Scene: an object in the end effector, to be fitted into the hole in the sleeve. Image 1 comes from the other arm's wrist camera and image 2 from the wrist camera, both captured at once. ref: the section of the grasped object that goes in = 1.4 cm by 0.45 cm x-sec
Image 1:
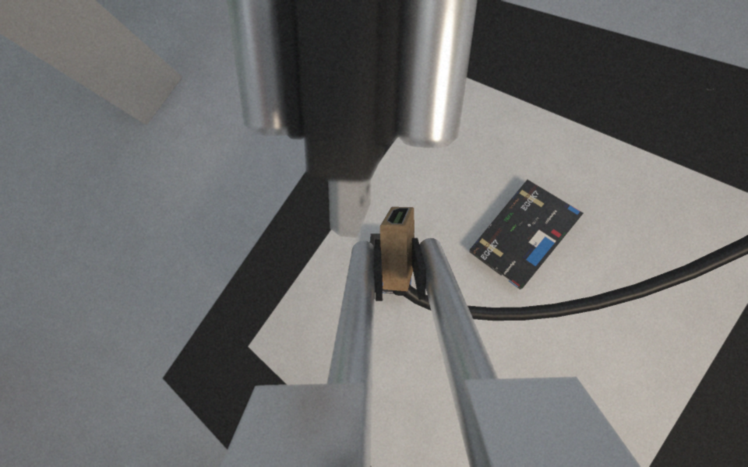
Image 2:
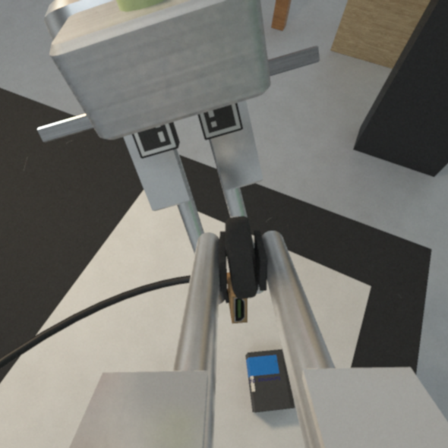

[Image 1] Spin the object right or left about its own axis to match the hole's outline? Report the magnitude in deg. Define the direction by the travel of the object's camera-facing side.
Left, 7°
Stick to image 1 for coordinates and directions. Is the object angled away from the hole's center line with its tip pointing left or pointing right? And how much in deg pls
Left, 5°
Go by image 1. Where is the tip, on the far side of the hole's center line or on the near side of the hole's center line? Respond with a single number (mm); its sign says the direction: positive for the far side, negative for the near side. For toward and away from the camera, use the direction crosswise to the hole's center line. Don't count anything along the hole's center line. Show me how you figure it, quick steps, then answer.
Image 1: tip at (351, 218), hole at (397, 215)
Image 2: tip at (238, 231), hole at (239, 309)
Let g be the gap along the axis, d the offset away from image 1's camera, and s the offset to the right in image 1
s ≈ -10.4 mm
In image 1 it looks -0.3 mm out along the axis: 0.94 g + 0.35 d + 0.02 s = -0.3
In image 2 it looks -29.6 mm out along the axis: 0.61 g + 0.79 d + 0.06 s = -29.6
Solving: g = 19.0 mm, d = -51.4 mm
Answer: -51.4
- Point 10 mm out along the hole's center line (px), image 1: (397, 186)
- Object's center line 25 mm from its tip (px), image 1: (350, 42)
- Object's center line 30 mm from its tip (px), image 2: (242, 269)
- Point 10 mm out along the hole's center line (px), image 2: (242, 322)
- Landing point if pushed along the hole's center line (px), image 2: (233, 215)
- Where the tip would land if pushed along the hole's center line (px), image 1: (360, 314)
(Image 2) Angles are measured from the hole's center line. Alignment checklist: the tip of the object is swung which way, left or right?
right
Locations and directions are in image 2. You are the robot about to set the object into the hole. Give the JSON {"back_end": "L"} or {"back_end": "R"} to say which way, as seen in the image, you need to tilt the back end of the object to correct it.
{"back_end": "R"}
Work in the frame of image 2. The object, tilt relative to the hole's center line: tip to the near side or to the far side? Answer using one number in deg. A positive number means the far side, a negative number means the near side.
1
